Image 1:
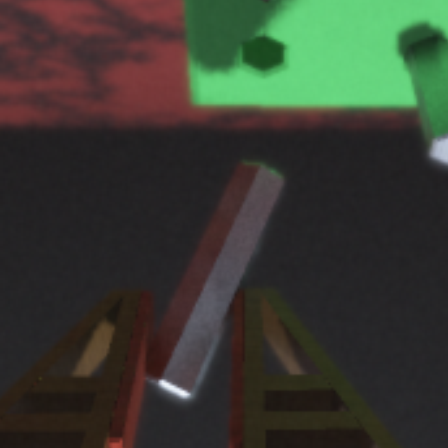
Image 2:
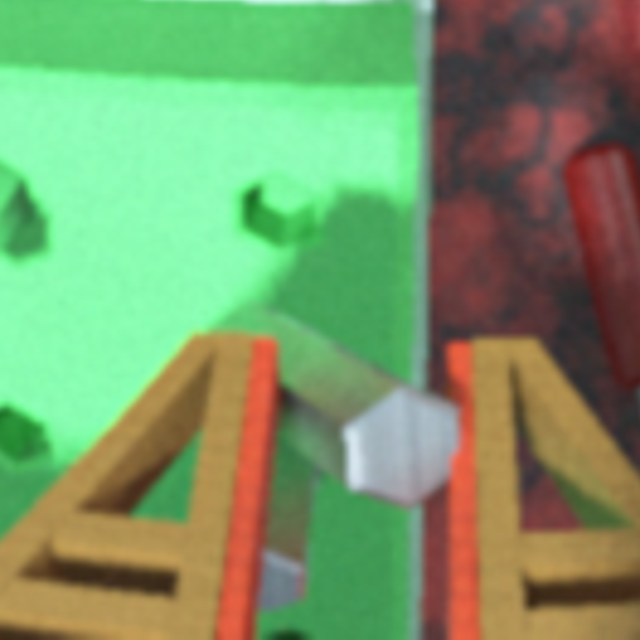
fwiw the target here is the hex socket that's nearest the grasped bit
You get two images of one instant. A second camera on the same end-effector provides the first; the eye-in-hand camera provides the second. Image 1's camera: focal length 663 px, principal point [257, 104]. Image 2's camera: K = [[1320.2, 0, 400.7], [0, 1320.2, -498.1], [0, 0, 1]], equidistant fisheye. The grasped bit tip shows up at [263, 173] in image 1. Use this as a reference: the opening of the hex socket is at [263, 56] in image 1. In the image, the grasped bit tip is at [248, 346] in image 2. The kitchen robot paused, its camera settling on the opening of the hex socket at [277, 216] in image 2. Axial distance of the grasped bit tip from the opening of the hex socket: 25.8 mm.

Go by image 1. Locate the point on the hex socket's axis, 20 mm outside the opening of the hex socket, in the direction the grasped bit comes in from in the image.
[263, 143]

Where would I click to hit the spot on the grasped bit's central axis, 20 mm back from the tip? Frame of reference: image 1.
[202, 305]

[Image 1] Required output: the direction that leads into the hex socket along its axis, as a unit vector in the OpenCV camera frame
[0.00, -0.70, 0.72]

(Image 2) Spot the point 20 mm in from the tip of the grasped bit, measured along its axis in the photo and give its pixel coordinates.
[341, 408]

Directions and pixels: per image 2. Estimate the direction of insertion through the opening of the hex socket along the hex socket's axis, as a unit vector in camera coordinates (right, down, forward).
[0.00, 0.11, 0.99]

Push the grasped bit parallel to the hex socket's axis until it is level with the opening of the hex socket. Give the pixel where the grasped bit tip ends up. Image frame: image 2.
[277, 216]

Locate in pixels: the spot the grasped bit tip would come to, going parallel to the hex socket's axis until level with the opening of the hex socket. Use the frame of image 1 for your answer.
[263, 56]

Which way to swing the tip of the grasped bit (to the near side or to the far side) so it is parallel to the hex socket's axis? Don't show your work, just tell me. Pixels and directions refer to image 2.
Near side

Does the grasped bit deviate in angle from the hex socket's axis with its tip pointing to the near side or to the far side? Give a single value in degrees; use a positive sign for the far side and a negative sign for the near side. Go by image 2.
22

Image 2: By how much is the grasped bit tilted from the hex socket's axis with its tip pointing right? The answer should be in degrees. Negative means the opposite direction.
-19

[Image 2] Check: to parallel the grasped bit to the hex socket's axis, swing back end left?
Yes

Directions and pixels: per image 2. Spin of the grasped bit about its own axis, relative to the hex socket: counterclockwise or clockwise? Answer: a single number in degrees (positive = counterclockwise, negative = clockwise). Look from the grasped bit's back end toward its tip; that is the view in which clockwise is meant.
0

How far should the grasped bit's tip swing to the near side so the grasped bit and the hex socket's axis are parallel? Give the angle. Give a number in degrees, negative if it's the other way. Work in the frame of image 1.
-18
